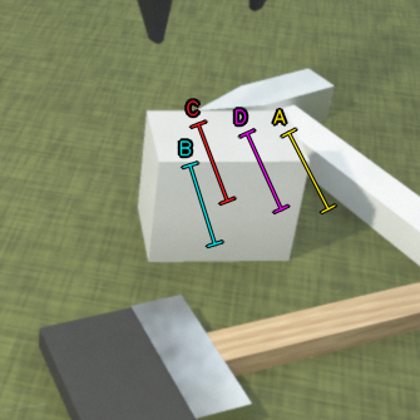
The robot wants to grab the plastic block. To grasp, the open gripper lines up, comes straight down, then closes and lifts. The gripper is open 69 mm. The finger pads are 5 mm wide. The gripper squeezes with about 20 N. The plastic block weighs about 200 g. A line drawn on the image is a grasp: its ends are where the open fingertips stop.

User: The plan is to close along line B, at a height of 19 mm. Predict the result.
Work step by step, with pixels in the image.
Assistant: Open fingertips: (190, 165) and (214, 244)
Way in: clear.
The fingers overlap it by 44 mm from their tips.
Width at the pads: 46 mm
Once gripped, the pads press on it head-on.
Weight: about 200 g
Center of mass: (217, 185), 7 mm horizontally from the middle of where it's gripped
The pads can hold that.
Answer: It's held firmly, and lifts cleanly.
